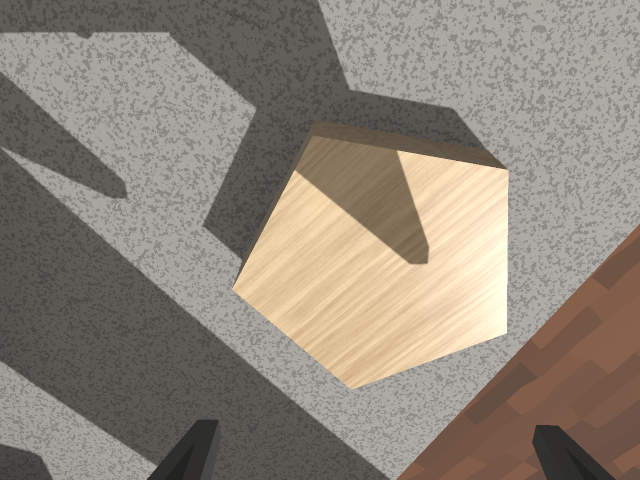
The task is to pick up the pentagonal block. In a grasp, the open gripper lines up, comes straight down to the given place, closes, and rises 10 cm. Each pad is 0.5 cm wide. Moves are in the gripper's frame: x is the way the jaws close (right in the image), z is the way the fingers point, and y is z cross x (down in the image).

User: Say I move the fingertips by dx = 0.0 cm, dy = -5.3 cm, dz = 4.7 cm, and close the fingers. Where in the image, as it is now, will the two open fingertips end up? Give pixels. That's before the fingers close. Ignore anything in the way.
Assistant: [240, 139] and [506, 140]

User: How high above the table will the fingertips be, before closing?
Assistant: 1.1 cm

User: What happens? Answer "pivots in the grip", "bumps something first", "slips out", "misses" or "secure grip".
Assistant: slips out

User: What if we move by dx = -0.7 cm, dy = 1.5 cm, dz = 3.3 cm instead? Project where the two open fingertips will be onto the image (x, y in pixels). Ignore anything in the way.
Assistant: [221, 381] and [458, 385]

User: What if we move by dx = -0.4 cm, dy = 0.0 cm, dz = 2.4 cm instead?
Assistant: [222, 359] and [485, 363]
